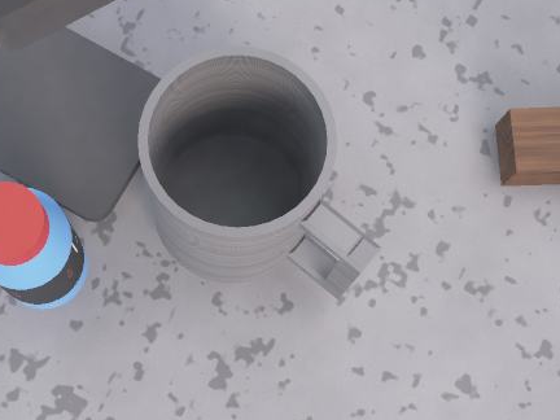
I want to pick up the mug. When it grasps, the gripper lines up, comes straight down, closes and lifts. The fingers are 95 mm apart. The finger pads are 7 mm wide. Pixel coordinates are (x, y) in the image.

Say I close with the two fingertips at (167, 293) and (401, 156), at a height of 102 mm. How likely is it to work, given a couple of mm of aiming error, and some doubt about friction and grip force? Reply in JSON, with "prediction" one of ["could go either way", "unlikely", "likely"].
{"prediction": "unlikely"}
